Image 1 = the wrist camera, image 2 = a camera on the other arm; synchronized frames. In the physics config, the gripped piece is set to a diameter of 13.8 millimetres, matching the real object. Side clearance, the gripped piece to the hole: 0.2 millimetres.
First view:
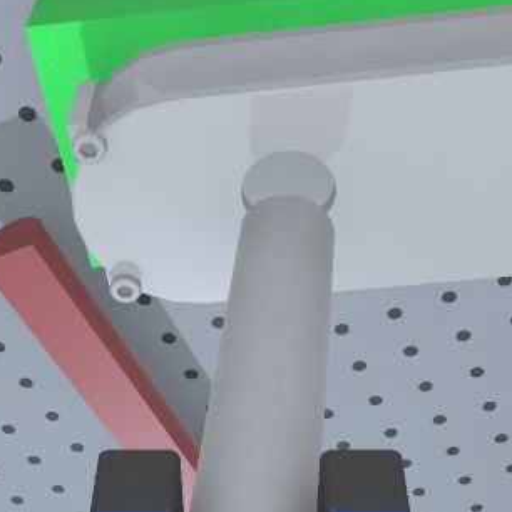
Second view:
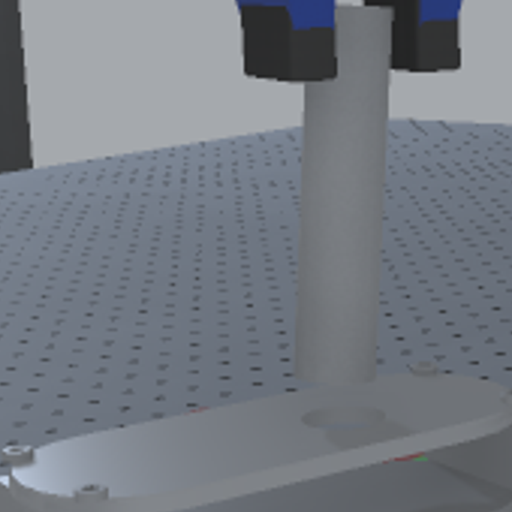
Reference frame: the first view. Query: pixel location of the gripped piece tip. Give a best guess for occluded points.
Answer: (287, 234)
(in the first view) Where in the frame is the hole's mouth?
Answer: (288, 191)
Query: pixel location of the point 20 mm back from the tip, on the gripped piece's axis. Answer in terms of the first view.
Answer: (276, 324)
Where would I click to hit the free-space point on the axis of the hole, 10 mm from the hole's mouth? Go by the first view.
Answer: (290, 230)
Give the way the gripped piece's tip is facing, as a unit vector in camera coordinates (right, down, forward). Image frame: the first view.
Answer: [0.10, -0.64, 0.76]
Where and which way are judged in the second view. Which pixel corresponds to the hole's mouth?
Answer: (343, 417)
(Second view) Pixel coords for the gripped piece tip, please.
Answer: (334, 376)
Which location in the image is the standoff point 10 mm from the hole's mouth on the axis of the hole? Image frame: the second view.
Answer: (340, 359)
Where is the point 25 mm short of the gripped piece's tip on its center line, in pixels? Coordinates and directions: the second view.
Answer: (340, 228)
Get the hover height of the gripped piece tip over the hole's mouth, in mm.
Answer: 6.3
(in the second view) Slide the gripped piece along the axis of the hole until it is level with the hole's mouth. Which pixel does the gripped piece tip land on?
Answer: (336, 412)
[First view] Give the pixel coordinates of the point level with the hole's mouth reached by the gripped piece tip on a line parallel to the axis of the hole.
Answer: (286, 209)
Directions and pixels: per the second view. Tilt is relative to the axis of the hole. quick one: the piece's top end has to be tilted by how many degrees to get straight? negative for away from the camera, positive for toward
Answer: +3°
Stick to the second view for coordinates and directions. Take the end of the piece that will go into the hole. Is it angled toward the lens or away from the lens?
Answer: Toward the lens
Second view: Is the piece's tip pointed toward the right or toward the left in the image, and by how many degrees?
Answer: Toward the left, 5°
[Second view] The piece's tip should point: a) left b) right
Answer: b
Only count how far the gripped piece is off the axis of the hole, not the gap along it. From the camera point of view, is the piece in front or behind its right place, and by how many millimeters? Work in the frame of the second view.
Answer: Behind, 3.1 mm
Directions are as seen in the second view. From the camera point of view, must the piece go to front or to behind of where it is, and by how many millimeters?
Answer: To front, 3.1 mm
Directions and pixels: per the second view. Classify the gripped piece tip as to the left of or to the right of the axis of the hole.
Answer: left
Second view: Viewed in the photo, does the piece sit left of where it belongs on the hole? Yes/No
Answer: Yes
